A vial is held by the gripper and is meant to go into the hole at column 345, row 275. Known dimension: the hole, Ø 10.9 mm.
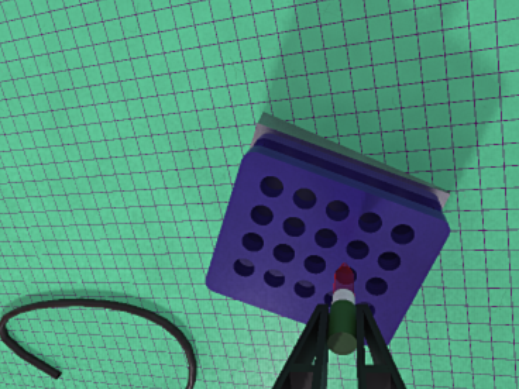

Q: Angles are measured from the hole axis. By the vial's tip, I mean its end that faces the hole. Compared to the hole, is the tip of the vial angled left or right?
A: Left.

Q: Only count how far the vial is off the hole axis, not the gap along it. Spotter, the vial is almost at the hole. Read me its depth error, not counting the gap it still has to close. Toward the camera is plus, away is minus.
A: +13.1 mm
